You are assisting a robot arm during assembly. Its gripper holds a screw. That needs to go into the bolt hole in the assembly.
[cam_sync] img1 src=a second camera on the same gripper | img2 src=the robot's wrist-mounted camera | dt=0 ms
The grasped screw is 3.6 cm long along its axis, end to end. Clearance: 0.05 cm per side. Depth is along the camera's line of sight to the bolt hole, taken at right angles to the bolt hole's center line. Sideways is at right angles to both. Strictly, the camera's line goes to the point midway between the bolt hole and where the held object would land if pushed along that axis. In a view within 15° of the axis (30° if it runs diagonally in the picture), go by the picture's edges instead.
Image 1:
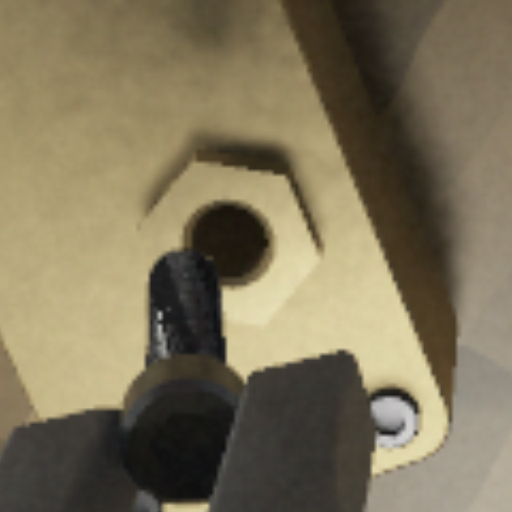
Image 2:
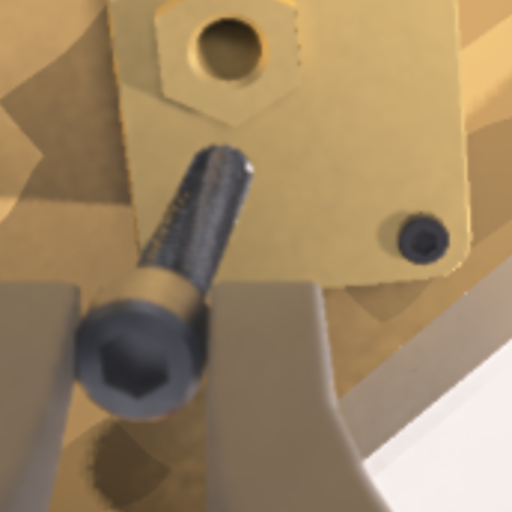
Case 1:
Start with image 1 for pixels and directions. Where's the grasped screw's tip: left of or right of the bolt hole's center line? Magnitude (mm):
2.4 mm left
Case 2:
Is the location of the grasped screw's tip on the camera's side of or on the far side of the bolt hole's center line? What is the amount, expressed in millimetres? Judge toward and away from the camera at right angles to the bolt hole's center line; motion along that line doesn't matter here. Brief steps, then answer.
Image 1: tip at [184, 281], bolt hole at [228, 244]
Image 2: tip at [221, 172], bolt hole at [228, 51]
Let g be the gap along the axis, d the offset away from image 1's camera, and s the offset to the right in image 1
s ≈ -2.4 mm
In image 1 it looks 4.1 mm out along the axis: 0.34 g + 0.94 d + 0.02 s = 4.1
In image 2 it looks 11.0 mm out along the axis: 0.31 g - 0.79 d - 0.53 s = 11.0
Solving: g = 22.2 mm, d = -3.6 mm
Answer: 3.6 mm to the camera's side
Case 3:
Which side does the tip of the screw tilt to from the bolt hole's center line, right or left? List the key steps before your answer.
Tip at [184, 281]
30 mm back along its center line: [188, 414]
If it were straight, that would be at [126, 423]
The difference has a component of 54.4 px right
At about 14.46 px/mm, that's 54.4 / 14.46 = 3.8 mm
Its back end leans asin(3.8 / 30) = 7° that way, so its tip points left
Answer: Left
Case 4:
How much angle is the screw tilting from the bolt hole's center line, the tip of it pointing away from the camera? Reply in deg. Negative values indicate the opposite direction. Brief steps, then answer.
If it were straight, the screw would be seen about 21° from end-on
It's seen about 18° from end-on
Its back end leans 21 - 18 = 3° towards the camera, so its tip points away from the camera
Answer: 3
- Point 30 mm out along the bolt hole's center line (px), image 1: [184, 363]
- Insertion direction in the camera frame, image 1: [0.01, -0.32, 0.95]
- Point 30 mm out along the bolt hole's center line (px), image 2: [222, 159]
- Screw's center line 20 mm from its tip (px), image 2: [179, 265]
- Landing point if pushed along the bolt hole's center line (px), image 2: [226, 90]
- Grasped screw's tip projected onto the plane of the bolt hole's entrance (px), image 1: [217, 199]
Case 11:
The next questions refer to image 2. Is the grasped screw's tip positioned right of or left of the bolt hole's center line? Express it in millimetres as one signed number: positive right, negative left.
0.0
